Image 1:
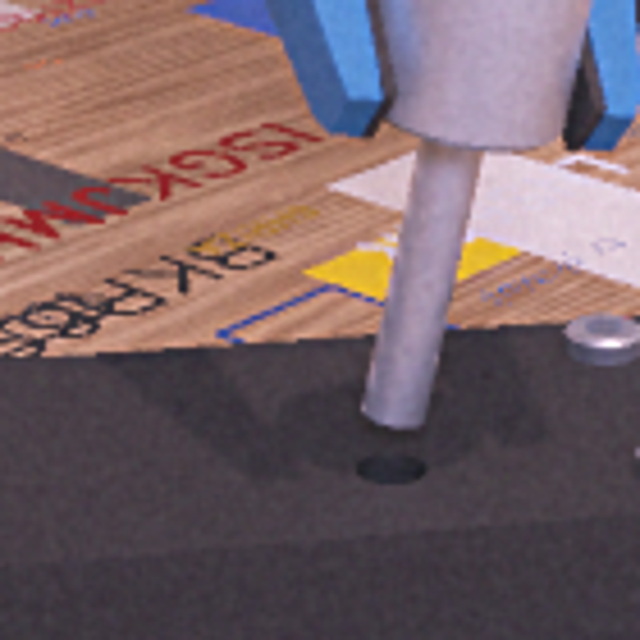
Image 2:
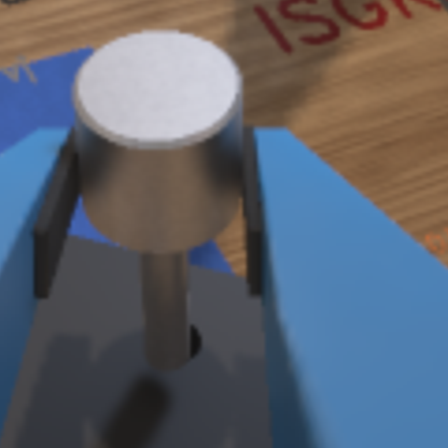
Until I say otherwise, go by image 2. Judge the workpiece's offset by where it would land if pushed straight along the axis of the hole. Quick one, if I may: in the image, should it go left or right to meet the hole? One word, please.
right

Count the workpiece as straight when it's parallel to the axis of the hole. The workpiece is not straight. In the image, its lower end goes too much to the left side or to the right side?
right

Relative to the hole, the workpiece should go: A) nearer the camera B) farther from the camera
B

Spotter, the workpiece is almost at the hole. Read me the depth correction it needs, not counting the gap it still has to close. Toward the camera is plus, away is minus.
-3.4 mm

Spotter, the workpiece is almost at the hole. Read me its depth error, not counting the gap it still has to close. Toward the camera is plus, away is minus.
+3.4 mm
